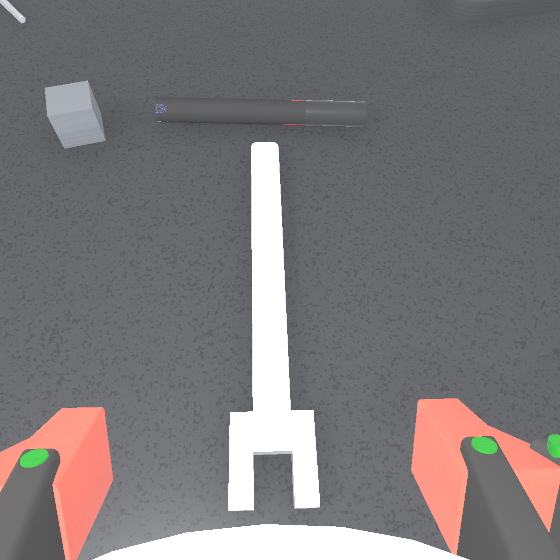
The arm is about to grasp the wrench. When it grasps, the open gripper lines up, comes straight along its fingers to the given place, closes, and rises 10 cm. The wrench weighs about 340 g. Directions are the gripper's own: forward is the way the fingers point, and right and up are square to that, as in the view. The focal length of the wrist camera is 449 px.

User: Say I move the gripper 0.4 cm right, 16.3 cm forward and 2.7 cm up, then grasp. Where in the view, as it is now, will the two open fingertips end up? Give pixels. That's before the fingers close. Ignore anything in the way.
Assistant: (202, 221) and (330, 220)

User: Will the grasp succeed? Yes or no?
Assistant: Yes
